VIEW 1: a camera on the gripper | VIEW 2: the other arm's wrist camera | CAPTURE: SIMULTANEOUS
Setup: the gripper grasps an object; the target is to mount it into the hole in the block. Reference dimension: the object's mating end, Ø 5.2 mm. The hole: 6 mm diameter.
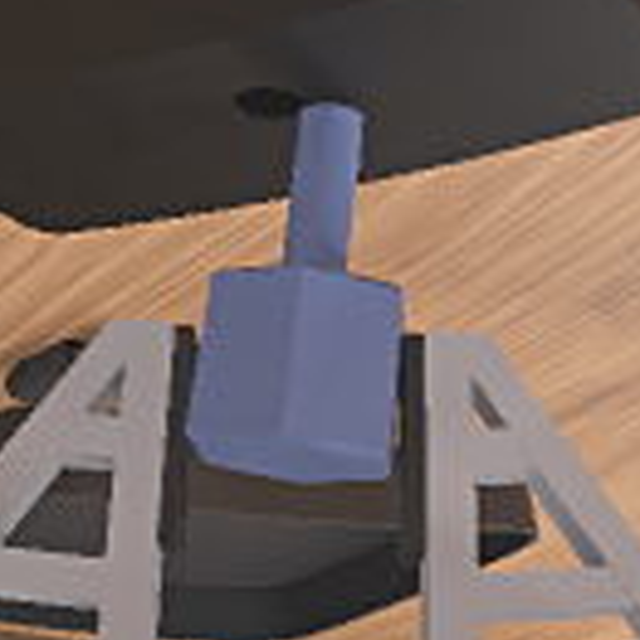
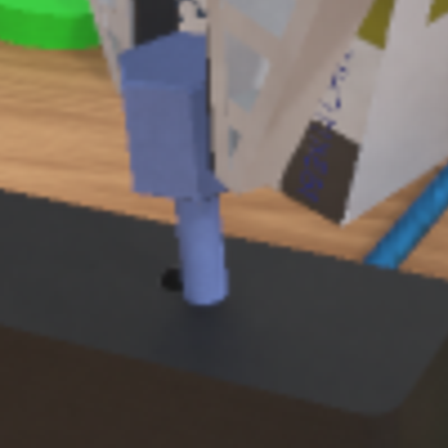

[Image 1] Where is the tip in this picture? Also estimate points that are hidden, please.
[332, 113]
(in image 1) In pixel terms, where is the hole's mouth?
[268, 105]
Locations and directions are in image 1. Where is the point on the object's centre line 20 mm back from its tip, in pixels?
[306, 330]
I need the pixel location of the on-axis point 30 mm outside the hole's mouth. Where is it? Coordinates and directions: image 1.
[237, 439]
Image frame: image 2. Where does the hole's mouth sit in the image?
[184, 277]
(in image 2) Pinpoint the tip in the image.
[205, 296]
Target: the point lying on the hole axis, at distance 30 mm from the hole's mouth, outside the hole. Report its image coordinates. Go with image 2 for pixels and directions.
[171, 56]
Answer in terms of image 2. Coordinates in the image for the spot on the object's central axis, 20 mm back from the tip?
[191, 147]
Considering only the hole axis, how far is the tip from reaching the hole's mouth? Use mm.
0.3 mm
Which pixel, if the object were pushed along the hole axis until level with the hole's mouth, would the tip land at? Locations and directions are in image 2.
[205, 298]
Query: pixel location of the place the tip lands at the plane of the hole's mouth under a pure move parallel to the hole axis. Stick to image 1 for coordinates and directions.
[332, 110]
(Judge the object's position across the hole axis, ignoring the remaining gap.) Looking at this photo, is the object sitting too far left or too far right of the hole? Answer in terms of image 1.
It's sitting too far right.
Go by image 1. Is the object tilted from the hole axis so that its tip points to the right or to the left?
Right
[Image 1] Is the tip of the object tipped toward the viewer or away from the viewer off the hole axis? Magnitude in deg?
1° toward
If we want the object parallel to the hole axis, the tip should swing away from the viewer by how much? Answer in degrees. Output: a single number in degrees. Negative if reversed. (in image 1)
1
